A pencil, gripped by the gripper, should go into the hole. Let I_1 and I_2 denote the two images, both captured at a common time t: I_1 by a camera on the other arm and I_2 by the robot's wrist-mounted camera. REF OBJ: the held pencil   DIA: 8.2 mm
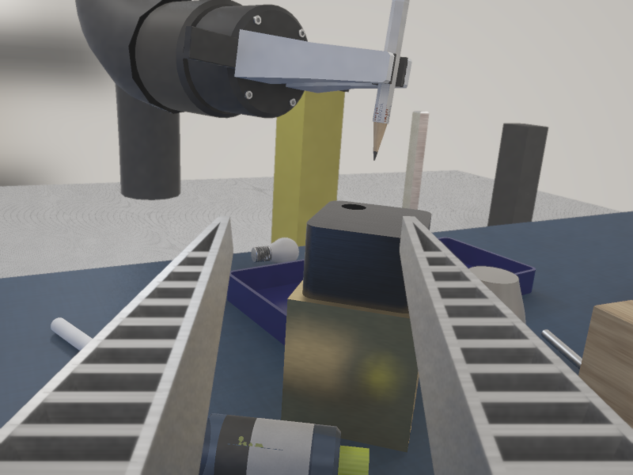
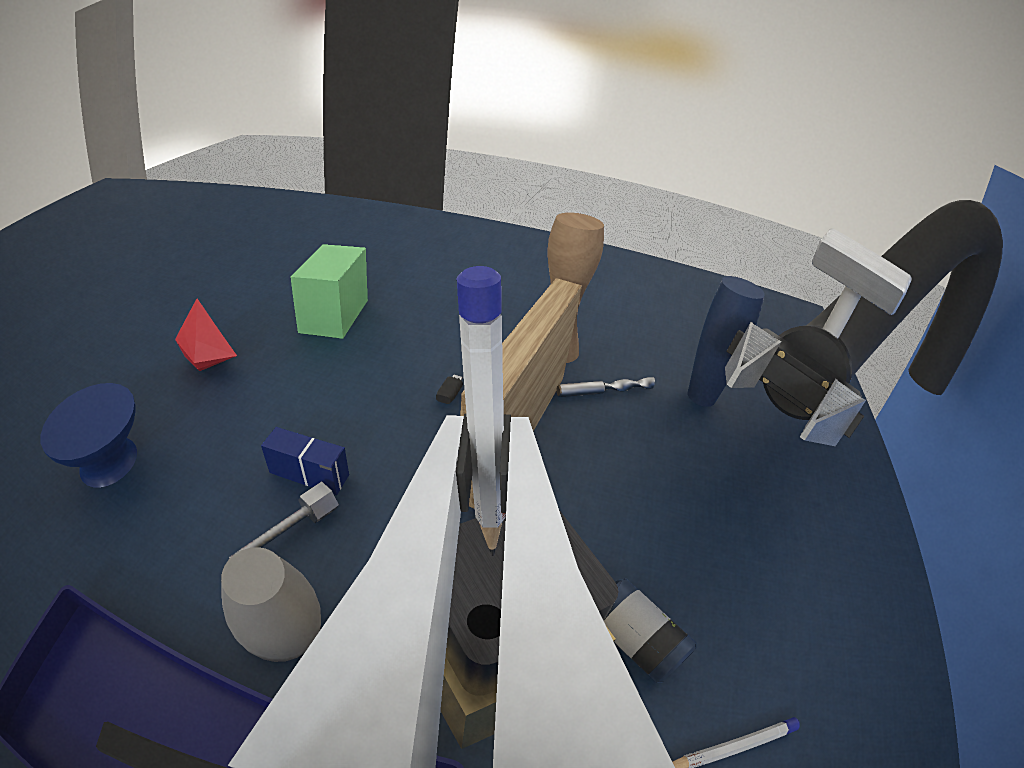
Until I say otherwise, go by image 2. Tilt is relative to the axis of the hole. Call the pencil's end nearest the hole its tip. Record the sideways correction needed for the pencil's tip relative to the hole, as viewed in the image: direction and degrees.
Left, 6°

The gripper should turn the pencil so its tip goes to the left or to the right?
So the tip goes to the left.

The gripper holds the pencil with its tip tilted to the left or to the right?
The tip is tilted to the right.

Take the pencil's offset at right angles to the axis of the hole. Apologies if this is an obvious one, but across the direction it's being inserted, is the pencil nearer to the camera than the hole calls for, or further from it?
further

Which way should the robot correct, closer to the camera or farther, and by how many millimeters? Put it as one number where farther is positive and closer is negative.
-10.1 mm

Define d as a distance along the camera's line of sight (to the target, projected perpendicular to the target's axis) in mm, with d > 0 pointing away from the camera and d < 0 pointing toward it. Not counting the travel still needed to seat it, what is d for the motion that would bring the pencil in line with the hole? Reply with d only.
-10.1

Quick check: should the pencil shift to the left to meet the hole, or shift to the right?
It should shift to the right.

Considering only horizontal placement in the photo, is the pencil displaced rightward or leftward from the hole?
It's displaced leftward.

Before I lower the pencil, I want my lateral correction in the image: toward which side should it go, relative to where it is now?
The right.
